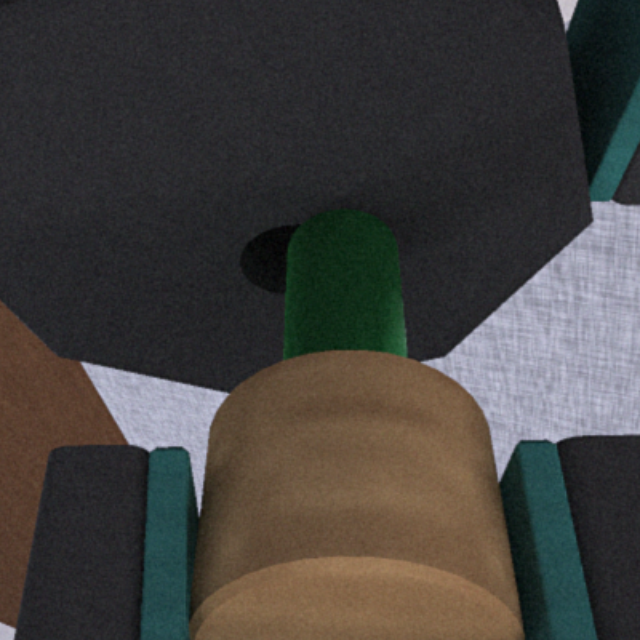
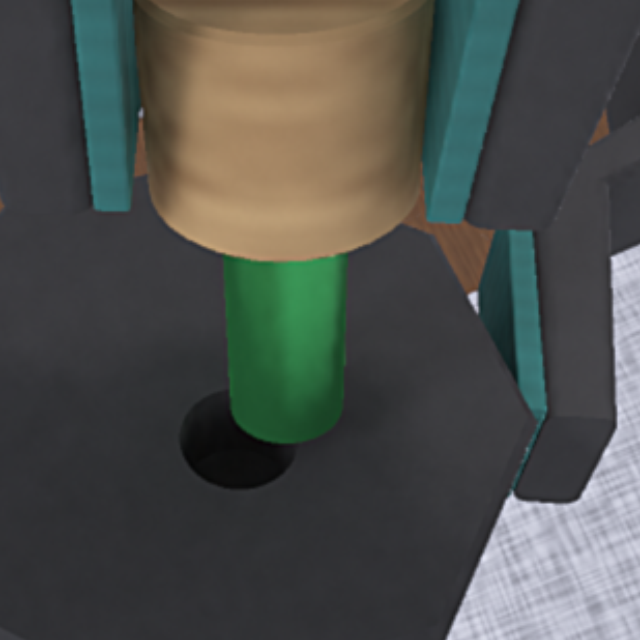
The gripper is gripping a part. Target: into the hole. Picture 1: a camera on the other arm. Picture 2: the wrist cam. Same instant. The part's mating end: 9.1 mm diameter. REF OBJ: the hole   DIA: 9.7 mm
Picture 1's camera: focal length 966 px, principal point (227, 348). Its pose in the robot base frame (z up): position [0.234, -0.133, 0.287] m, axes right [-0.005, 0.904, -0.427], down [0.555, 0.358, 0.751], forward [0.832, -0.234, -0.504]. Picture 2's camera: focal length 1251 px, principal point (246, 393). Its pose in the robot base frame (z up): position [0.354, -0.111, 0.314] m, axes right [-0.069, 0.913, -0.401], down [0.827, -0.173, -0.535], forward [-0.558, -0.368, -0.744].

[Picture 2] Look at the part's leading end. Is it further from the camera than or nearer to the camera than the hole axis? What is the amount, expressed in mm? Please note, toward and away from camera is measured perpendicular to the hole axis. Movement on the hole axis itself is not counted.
further, 2.7 mm

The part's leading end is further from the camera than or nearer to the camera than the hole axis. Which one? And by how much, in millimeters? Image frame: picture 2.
further, 2.7 mm

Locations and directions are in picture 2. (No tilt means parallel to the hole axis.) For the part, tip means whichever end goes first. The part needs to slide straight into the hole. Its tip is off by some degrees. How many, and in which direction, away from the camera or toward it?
13 degrees, toward the camera.
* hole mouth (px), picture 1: (295, 261)
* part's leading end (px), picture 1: (342, 254)
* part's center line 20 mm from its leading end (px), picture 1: (346, 433)
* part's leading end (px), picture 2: (286, 403)
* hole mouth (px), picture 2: (239, 437)
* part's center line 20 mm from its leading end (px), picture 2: (284, 198)
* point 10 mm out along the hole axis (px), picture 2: (242, 367)
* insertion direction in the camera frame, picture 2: [-0.03, 0.56, 0.83]
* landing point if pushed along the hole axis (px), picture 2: (285, 412)
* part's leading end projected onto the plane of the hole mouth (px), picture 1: (341, 240)

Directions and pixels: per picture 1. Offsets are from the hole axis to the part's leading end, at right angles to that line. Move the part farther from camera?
Yes

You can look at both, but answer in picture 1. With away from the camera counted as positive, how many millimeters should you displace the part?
2.3 mm
